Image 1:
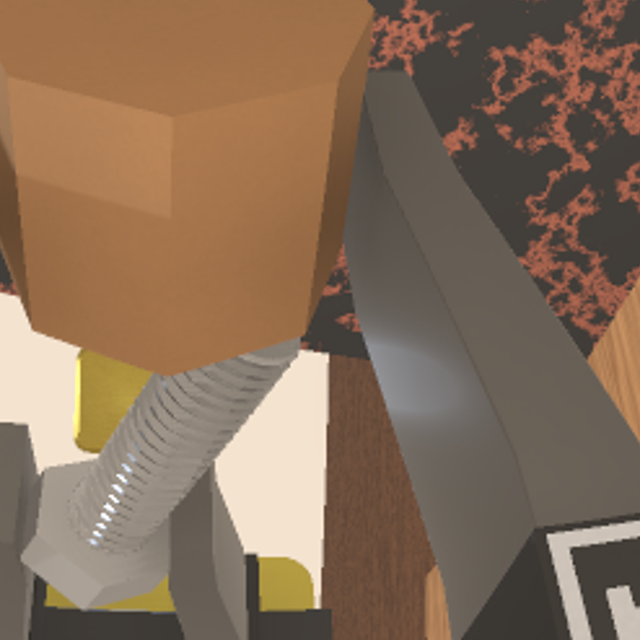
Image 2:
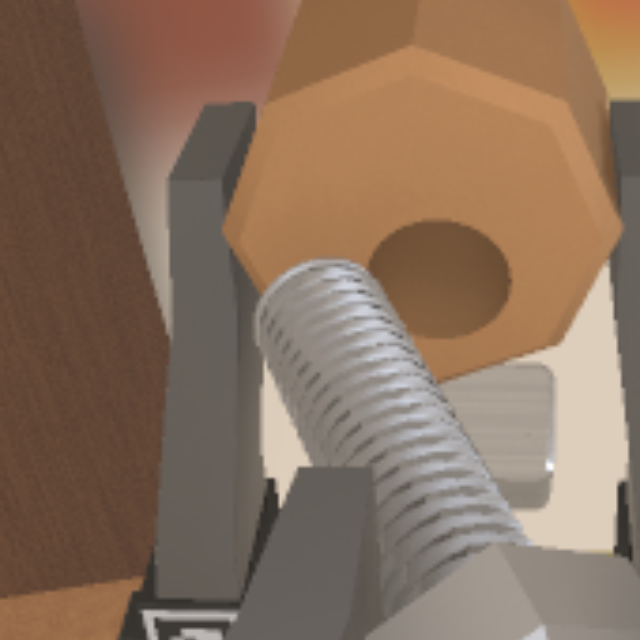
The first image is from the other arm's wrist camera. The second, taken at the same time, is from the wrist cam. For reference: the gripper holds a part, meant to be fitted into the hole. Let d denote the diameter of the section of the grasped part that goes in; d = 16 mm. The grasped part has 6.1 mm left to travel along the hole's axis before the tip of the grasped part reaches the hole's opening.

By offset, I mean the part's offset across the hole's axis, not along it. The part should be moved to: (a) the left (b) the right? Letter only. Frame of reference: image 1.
a
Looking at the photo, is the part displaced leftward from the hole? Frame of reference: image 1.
No
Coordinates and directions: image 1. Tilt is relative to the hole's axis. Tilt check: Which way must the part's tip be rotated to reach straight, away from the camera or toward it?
The tip must be rotated 3° toward the camera.
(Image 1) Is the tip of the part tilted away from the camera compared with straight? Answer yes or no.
yes
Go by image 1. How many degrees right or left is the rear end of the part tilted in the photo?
23° left.
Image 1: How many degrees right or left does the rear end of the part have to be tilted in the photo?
23° right.
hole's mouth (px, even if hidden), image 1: (153, 287)
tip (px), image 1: (254, 320)
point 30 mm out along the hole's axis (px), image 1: (153, 424)
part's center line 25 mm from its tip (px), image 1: (179, 424)
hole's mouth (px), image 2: (438, 281)
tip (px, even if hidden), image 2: (316, 311)
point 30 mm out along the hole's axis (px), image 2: (424, 447)
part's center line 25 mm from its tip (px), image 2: (386, 445)
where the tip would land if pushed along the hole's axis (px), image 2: (322, 281)
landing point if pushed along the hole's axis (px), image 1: (257, 288)
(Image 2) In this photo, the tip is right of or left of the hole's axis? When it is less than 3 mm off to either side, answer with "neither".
left
